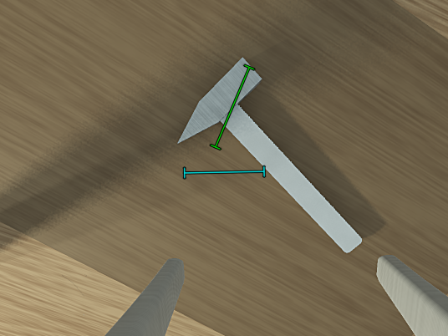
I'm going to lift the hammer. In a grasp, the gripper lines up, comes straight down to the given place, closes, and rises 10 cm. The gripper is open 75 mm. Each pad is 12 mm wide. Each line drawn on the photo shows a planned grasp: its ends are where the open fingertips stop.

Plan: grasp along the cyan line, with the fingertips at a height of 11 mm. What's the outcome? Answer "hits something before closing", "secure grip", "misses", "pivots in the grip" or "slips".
hits something before closing
